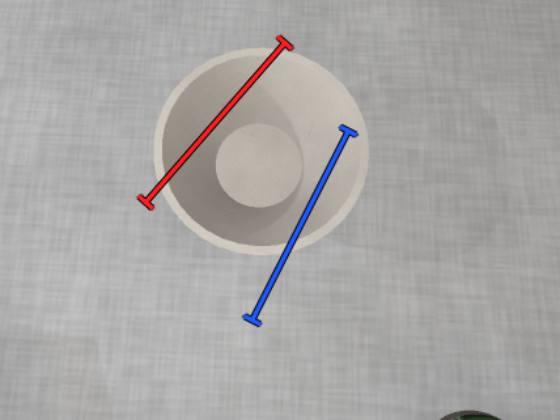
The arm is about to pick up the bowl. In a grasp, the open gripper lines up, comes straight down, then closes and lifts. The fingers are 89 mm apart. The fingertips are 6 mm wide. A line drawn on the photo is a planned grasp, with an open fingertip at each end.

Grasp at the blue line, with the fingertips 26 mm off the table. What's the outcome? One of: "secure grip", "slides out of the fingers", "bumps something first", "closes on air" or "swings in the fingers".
bumps something first
